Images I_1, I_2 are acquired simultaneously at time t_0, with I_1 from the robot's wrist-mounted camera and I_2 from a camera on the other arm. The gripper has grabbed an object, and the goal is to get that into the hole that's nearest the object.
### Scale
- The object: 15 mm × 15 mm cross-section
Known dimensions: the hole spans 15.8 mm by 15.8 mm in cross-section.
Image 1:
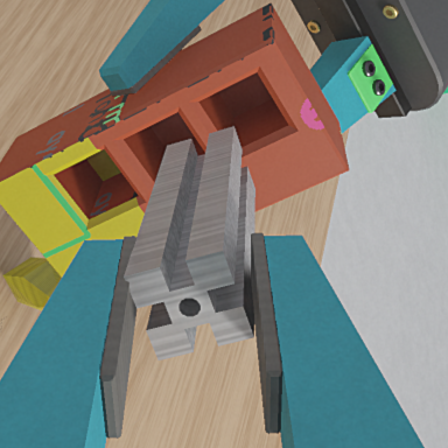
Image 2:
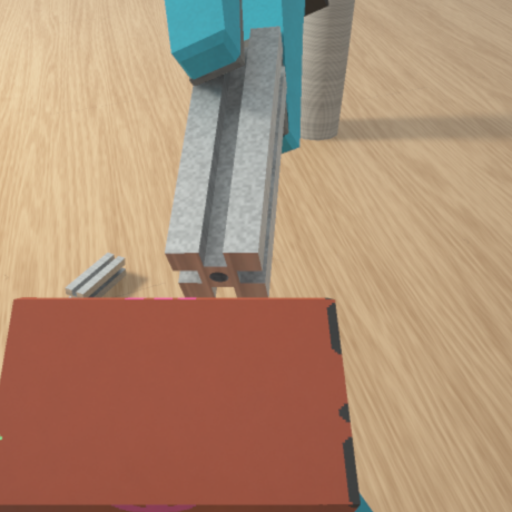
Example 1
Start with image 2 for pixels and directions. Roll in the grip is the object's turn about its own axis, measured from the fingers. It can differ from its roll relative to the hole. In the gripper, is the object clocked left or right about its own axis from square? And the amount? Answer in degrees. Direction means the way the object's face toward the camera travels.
17° right
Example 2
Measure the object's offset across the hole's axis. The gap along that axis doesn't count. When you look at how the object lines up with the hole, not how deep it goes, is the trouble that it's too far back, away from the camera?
Yes
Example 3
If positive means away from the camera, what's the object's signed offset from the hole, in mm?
+7.2 mm
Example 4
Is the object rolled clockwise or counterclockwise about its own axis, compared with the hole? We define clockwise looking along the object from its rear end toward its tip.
clockwise
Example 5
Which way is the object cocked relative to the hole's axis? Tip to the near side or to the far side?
far side
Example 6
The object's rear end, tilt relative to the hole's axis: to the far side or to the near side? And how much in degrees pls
4° to the near side
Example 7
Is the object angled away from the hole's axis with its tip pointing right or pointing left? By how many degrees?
7° left
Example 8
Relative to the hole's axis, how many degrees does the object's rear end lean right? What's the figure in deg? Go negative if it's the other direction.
7
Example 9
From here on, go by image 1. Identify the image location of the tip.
[211, 167]
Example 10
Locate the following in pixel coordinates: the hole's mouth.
[243, 116]
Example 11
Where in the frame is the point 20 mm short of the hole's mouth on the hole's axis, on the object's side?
[241, 161]
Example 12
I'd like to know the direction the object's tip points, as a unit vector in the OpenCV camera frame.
[0.05, -0.30, 0.95]
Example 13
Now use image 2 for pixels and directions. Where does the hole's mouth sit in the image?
[218, 351]
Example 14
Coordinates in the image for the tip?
[218, 277]
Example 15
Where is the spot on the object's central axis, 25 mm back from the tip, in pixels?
[233, 159]
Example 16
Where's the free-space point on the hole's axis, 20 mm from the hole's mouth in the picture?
[216, 239]
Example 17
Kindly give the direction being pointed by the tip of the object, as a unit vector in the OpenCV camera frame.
[-0.12, 0.89, -0.44]
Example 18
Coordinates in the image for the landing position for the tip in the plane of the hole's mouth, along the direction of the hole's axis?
[220, 373]
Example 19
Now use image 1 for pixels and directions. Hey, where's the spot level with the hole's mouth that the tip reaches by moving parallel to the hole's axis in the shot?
[216, 127]
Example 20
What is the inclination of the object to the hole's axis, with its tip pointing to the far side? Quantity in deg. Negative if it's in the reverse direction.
8
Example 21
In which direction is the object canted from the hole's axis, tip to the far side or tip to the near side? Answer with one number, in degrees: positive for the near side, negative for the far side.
-8
